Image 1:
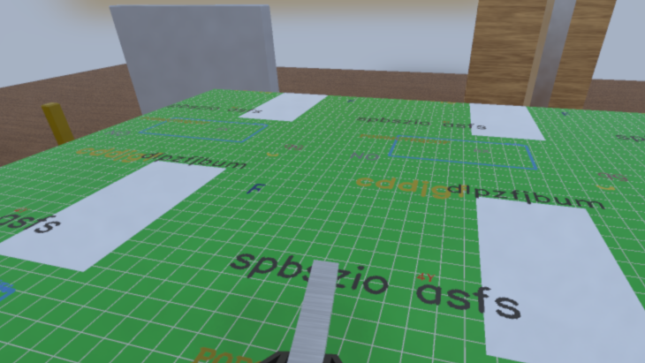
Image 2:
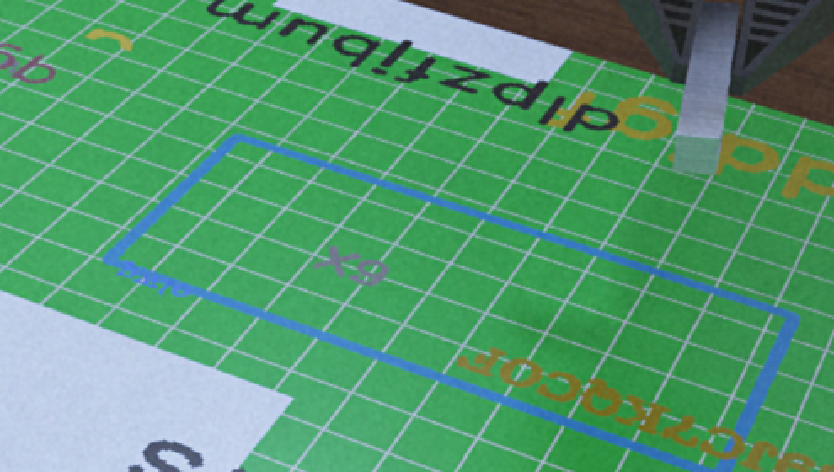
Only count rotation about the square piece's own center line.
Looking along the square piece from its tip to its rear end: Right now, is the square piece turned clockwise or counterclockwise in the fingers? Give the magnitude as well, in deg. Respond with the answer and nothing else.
counterclockwise, 7 degrees
